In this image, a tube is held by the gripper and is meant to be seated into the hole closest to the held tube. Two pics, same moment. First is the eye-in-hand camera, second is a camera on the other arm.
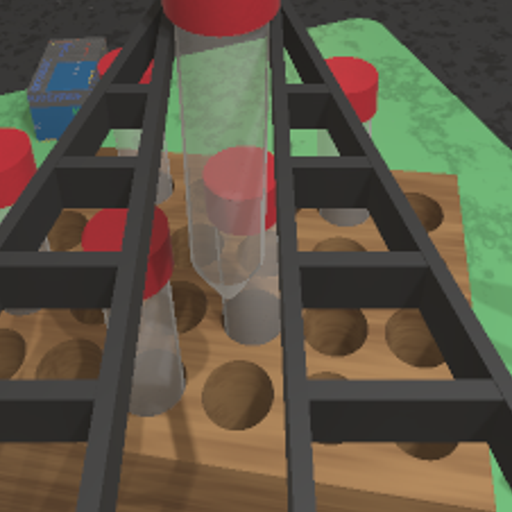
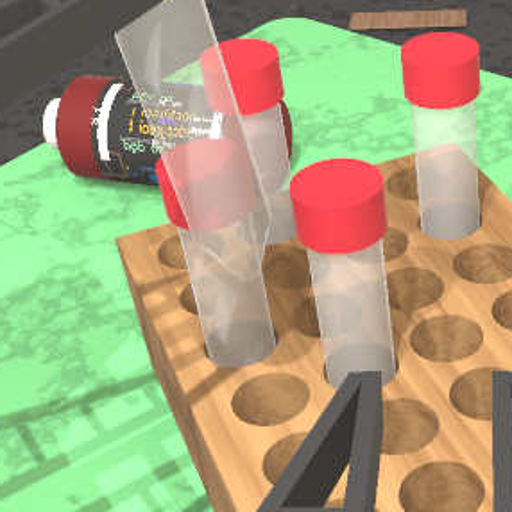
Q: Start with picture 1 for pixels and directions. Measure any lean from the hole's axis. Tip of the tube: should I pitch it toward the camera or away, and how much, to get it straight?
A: Toward, 8°
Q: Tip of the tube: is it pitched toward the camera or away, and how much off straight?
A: Away, 8°
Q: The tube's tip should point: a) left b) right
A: b
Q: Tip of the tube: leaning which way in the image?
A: Left
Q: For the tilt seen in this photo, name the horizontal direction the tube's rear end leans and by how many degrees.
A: Right, 2°
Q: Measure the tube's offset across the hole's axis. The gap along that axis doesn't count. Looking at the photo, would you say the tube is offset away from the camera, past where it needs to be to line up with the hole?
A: Yes
